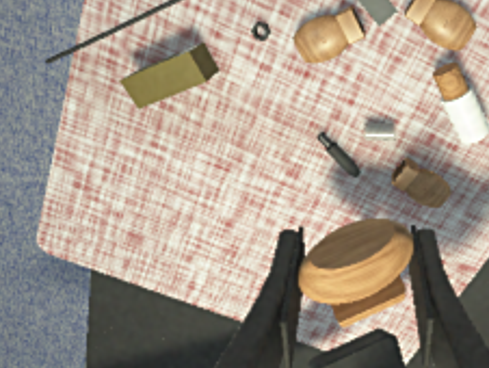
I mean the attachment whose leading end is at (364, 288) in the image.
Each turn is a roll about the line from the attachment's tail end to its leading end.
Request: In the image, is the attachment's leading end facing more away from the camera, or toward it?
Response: Away
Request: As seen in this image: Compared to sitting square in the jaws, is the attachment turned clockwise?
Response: No
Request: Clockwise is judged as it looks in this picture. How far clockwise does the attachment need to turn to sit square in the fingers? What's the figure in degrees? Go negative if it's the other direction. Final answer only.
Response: 22
